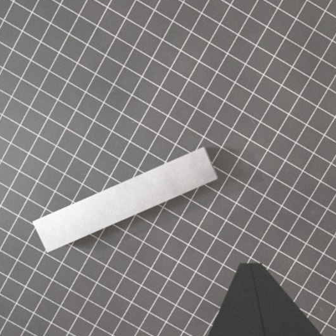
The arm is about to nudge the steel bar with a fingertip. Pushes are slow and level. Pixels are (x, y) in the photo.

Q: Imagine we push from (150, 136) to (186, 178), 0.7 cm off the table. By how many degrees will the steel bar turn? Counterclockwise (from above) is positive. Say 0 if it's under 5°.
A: -18
